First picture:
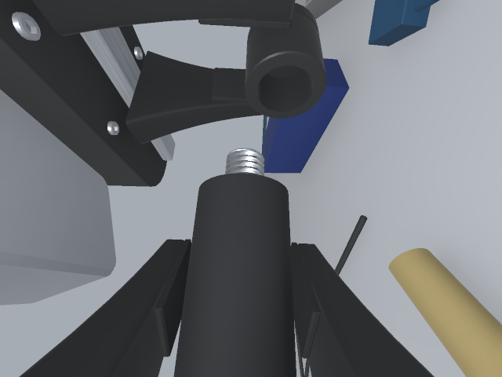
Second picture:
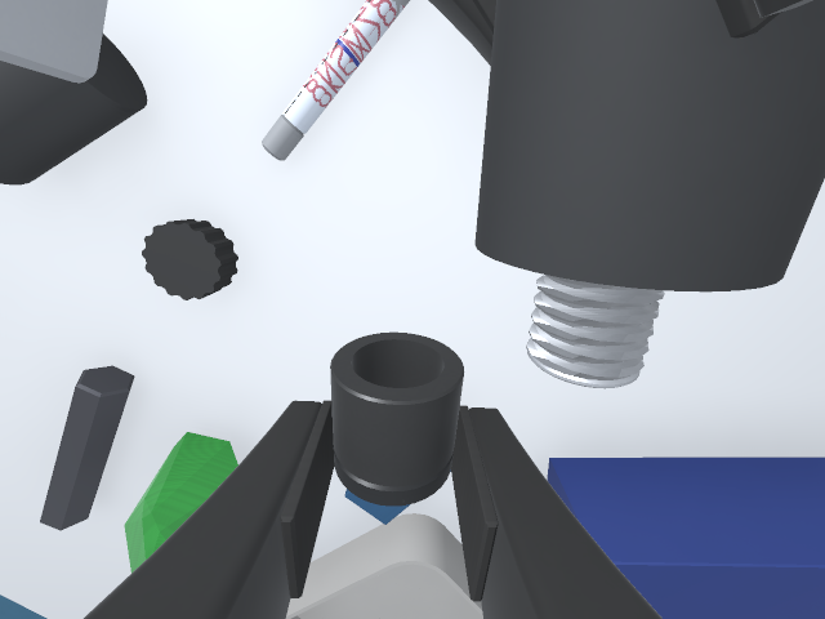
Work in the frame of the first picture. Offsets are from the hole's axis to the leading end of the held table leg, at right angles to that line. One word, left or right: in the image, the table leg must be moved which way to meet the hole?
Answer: right
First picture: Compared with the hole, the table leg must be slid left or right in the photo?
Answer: Right
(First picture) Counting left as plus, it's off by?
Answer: 14.0 mm
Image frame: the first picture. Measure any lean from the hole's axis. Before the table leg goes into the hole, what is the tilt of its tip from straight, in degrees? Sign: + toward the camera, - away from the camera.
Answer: -3°
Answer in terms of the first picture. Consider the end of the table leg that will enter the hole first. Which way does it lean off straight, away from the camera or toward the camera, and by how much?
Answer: Away from the camera, 3°
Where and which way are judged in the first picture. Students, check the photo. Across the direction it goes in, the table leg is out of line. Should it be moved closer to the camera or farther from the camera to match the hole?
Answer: Closer
